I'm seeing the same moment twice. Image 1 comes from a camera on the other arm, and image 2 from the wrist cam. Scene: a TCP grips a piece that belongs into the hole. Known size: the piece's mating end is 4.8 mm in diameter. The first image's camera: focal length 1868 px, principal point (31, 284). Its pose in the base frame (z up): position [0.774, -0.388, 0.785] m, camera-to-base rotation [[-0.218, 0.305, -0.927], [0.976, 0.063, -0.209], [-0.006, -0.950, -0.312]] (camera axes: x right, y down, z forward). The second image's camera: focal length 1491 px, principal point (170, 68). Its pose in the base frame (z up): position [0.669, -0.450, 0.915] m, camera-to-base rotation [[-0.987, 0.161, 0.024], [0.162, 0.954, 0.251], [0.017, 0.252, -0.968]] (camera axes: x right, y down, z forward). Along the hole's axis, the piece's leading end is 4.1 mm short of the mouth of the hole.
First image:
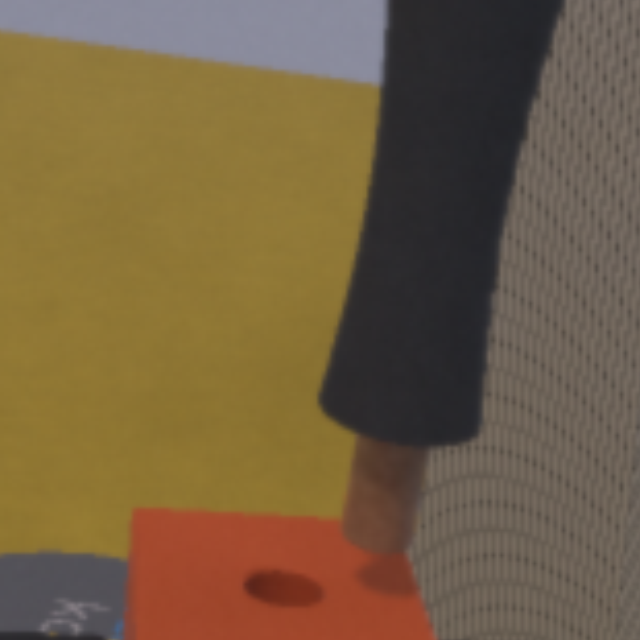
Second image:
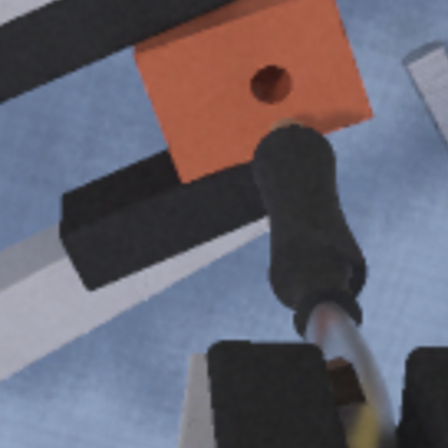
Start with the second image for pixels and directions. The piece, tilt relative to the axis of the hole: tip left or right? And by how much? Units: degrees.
right, 2 degrees
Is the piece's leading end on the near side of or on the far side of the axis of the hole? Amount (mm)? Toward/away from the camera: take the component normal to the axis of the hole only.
far side, 5.6 mm
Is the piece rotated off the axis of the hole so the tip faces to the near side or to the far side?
near side
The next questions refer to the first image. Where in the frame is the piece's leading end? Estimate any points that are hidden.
(376, 537)
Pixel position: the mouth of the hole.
(284, 586)
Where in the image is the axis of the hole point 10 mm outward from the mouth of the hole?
(298, 447)
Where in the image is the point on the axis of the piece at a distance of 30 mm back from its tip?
(456, 93)
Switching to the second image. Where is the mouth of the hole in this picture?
(271, 85)
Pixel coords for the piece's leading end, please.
(287, 134)
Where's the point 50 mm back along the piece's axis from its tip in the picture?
(332, 336)
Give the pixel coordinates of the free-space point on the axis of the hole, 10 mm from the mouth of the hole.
(279, 110)
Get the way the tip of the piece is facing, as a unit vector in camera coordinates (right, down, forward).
[-0.01, -0.36, 0.93]
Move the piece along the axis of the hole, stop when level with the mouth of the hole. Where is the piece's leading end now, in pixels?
(283, 123)
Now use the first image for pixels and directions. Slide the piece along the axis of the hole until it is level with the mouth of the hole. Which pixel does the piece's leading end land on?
(370, 592)
